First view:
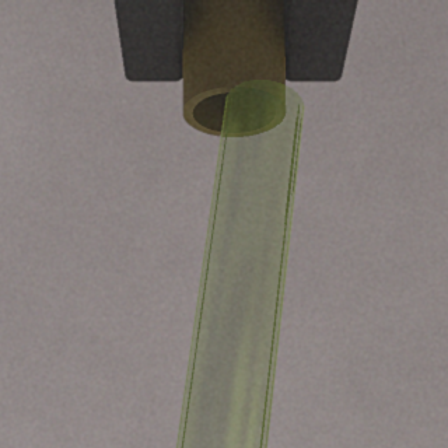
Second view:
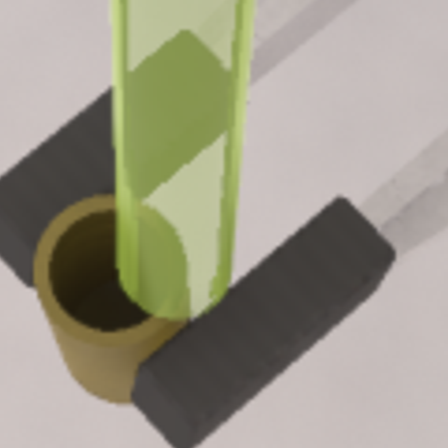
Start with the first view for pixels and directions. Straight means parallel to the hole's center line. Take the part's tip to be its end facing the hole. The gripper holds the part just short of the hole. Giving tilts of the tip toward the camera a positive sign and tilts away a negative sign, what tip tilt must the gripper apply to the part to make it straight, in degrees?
+9°

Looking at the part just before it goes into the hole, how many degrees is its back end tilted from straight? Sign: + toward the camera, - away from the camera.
+9°

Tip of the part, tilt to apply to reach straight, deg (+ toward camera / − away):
9°

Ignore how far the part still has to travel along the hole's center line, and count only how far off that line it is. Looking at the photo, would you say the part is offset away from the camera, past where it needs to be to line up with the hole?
No

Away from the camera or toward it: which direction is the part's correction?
Away from the camera.

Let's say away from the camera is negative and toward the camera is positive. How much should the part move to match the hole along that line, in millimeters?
-4.2 mm

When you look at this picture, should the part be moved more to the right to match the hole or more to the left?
left

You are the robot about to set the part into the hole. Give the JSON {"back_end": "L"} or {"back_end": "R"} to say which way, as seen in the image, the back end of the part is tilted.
{"back_end": "L"}

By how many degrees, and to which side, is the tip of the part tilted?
7° to the right

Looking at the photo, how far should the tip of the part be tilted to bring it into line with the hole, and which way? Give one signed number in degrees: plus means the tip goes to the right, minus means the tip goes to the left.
-7°
